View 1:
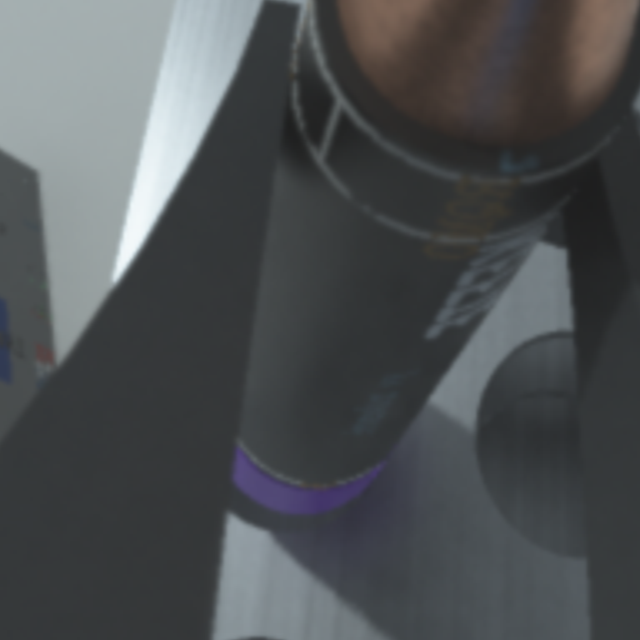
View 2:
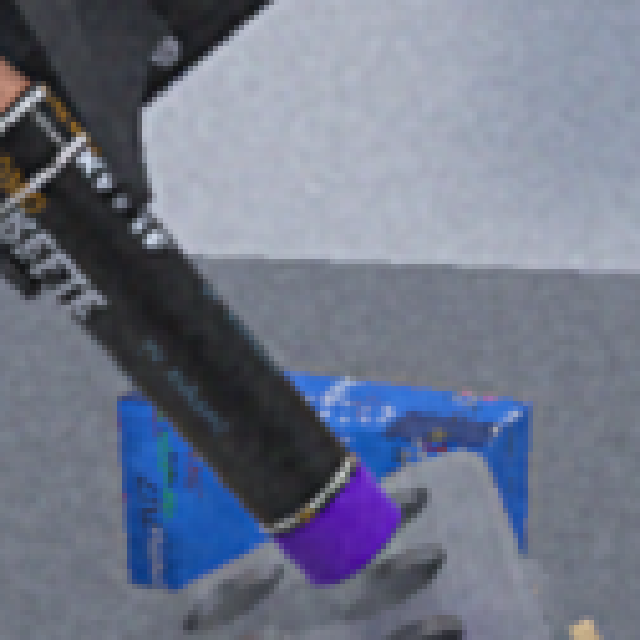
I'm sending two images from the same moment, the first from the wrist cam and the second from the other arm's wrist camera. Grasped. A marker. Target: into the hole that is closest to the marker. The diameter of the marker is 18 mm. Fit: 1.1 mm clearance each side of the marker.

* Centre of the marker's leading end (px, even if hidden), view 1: (304, 407)
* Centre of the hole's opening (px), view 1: (293, 414)
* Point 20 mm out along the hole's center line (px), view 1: (282, 356)
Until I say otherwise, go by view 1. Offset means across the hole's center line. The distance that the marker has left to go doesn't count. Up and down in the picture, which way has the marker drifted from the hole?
Down
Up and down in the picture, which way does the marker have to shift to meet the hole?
Up
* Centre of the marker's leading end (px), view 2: (358, 550)
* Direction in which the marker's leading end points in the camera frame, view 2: [0.58, 0.68, 0.46]
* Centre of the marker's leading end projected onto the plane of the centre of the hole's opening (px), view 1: (306, 425)
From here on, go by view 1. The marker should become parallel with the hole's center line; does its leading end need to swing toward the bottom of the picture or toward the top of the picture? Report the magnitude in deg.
0°
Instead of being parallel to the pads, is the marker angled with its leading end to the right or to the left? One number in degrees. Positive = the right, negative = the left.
0
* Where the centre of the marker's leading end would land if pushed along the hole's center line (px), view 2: (379, 585)
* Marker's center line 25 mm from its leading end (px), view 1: (340, 327)
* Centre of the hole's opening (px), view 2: (388, 582)
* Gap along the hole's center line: 6.8 mm
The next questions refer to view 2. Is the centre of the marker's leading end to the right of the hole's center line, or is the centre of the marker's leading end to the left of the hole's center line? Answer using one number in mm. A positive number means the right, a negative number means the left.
-1.4
